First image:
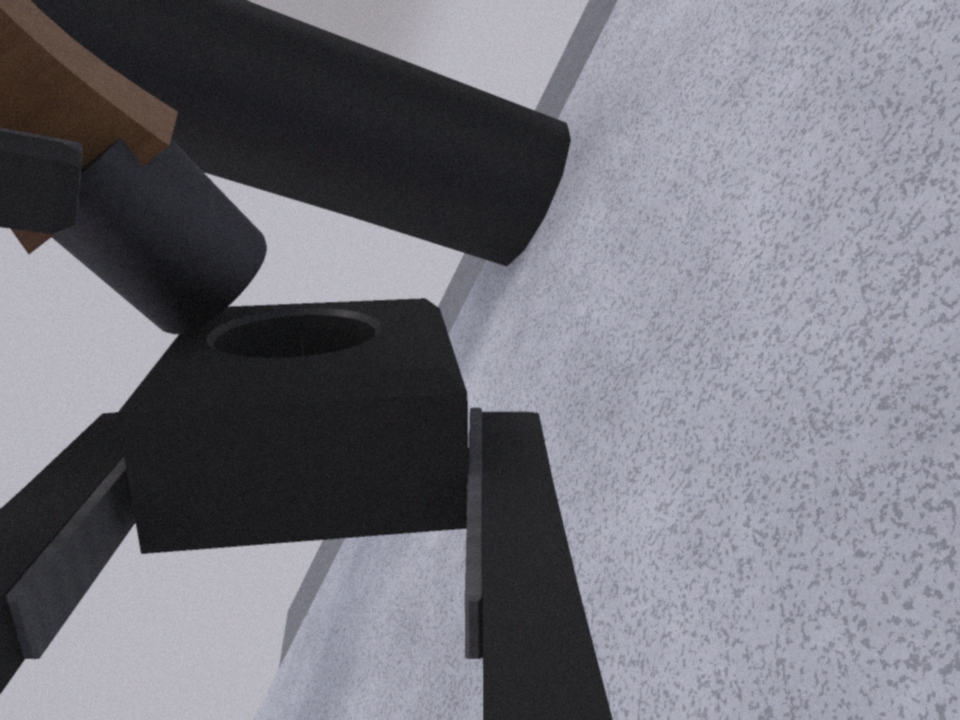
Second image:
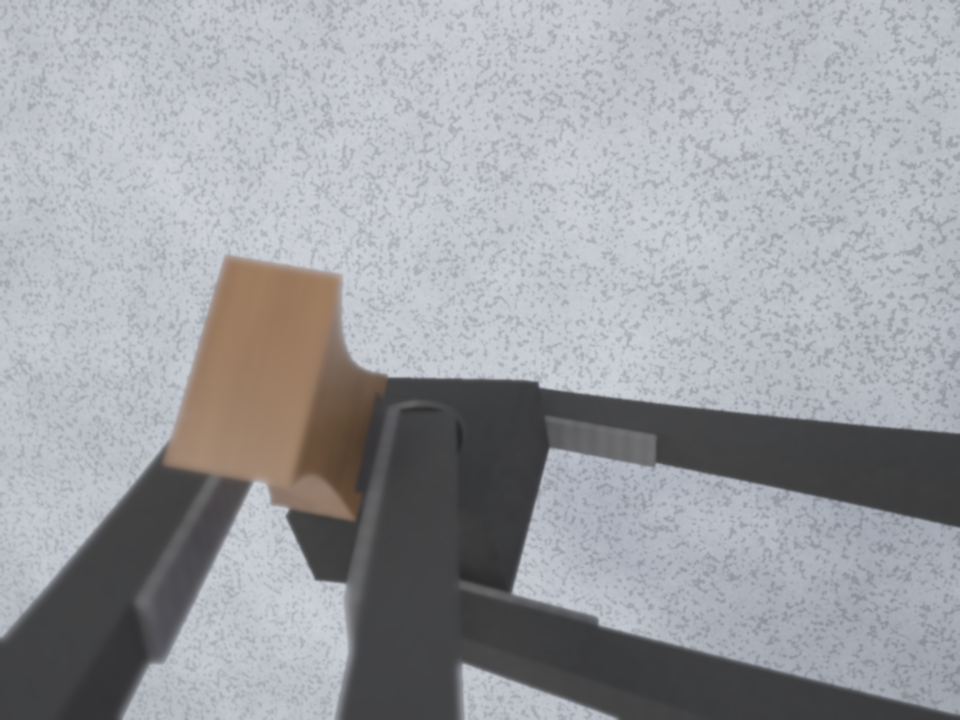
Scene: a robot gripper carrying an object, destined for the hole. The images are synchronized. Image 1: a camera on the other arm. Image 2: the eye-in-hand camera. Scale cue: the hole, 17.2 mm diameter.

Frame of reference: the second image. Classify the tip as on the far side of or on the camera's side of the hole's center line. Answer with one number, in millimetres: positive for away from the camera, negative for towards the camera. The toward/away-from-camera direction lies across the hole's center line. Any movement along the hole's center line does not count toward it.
-5.1
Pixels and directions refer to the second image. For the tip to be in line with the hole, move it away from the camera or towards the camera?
away
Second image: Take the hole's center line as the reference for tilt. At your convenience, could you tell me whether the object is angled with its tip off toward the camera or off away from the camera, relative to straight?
Away
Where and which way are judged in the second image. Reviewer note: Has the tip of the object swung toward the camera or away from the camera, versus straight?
The tip has swung 39° away from the camera.
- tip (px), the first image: [216, 284]
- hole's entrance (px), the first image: [295, 330]
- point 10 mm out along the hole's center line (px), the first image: [287, 238]
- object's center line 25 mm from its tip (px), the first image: [19, 99]
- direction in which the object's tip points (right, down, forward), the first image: [0.52, 0.62, 0.59]
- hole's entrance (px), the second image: [404, 441]
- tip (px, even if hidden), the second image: [351, 458]
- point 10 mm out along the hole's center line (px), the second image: [388, 388]
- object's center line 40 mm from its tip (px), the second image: [277, 387]
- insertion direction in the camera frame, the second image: [0.17, 0.79, 0.58]
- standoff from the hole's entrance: 4.6 mm
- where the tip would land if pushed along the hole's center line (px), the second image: [360, 481]
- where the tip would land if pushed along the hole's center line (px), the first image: [221, 324]
